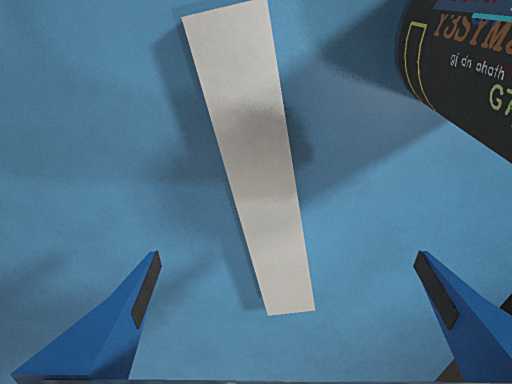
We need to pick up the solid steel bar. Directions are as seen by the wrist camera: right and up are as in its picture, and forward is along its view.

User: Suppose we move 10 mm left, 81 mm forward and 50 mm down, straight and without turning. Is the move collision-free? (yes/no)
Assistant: yes

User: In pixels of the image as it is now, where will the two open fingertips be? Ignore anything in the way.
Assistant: (183, 307) and (338, 307)

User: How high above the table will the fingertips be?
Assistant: 37 mm

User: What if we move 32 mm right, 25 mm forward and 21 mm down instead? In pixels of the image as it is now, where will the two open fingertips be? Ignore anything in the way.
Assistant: (241, 289) and (454, 289)
